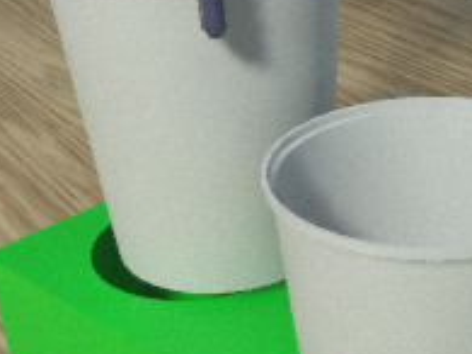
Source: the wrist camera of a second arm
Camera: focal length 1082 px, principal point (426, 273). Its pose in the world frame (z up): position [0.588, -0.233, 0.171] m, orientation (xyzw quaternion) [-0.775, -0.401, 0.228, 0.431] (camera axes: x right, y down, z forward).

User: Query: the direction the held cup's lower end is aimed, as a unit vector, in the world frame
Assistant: [0.00, 0.00, -1.00]
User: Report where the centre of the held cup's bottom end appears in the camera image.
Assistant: (227, 236)
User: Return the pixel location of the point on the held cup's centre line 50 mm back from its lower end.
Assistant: (205, 47)
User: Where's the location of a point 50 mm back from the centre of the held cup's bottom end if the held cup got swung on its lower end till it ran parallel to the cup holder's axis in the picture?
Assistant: (205, 47)
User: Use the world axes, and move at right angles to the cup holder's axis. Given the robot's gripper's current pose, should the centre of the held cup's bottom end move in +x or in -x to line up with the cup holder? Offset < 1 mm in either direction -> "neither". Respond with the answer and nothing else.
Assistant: -x
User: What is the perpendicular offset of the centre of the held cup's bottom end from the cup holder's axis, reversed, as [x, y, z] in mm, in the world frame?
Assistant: [-6.1, -4.5, 0.0]
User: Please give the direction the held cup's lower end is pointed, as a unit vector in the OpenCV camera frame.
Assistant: [0.01, 0.85, 0.52]
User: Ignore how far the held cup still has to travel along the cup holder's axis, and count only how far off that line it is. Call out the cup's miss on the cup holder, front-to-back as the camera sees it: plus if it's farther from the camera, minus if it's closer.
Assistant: -4 mm
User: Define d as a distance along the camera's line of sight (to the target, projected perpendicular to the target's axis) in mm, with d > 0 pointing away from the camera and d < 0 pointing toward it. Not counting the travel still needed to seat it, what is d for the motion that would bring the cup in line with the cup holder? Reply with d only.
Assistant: 4
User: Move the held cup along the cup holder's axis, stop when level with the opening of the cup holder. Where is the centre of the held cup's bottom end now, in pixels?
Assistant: (228, 246)
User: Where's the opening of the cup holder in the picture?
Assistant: (202, 241)
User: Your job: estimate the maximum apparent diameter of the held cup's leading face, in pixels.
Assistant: 213 px
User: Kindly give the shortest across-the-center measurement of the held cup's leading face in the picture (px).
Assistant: 102 px
